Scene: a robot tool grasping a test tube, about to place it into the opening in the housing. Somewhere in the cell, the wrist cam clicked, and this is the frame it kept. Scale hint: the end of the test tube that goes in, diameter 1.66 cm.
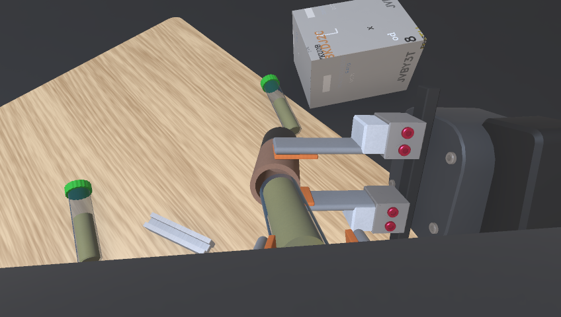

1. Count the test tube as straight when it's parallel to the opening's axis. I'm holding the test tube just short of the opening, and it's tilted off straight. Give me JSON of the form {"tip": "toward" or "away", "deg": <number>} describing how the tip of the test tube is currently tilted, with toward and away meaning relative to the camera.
{"tip": "away", "deg": 3}
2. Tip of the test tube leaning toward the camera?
No
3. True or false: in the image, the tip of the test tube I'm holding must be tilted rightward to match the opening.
True
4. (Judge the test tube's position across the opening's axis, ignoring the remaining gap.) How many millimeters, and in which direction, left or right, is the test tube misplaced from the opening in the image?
2 mm, right
